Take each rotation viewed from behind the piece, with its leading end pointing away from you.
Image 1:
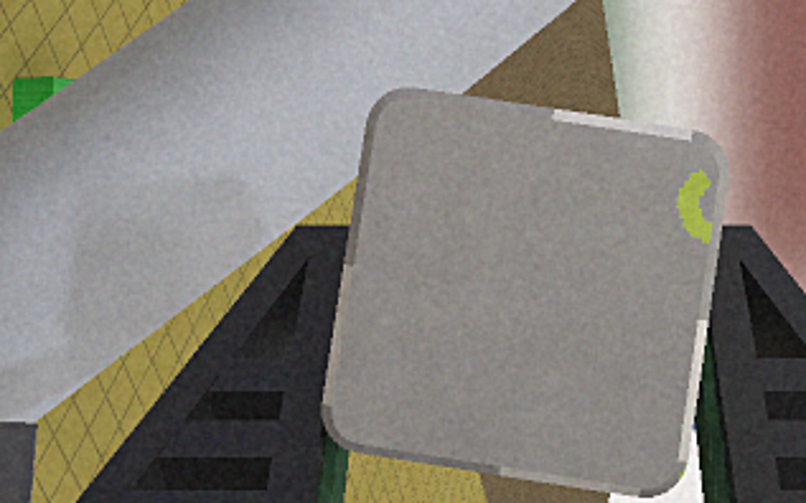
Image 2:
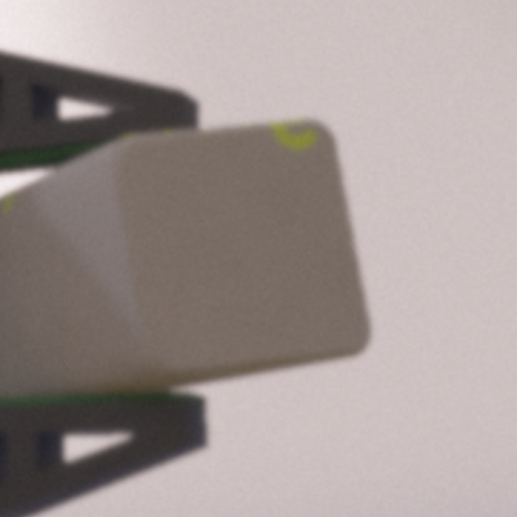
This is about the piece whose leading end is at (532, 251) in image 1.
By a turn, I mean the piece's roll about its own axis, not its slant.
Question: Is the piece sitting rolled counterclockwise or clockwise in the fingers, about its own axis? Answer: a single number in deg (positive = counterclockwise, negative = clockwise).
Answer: -9
